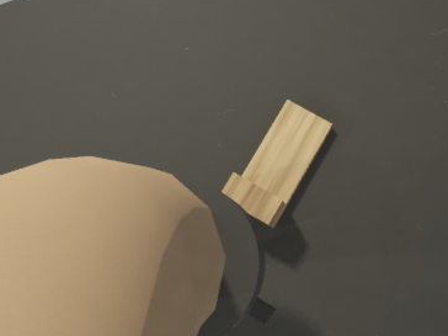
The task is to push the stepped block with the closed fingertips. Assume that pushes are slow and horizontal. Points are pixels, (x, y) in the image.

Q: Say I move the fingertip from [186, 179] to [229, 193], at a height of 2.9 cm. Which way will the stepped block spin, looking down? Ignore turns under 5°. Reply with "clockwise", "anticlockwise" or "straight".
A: anticlockwise
